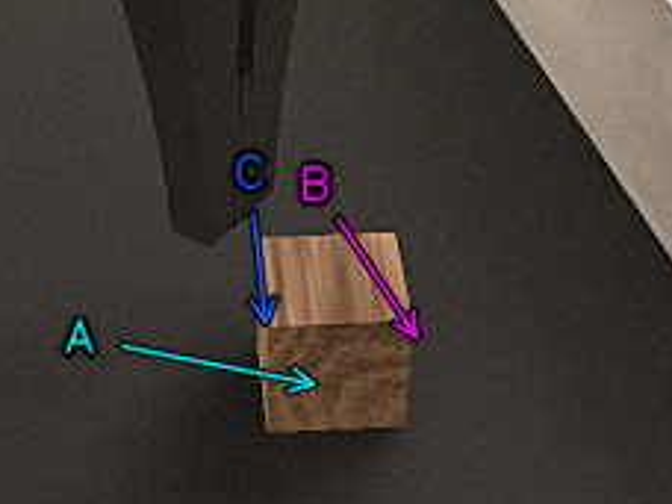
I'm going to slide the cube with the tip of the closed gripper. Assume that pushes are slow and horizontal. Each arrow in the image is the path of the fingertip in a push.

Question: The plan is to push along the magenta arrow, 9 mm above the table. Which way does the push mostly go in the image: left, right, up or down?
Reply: down

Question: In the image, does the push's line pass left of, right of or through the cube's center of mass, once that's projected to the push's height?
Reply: Right of it

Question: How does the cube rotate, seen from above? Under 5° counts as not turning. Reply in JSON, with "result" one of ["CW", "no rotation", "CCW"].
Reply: {"result": "CW"}
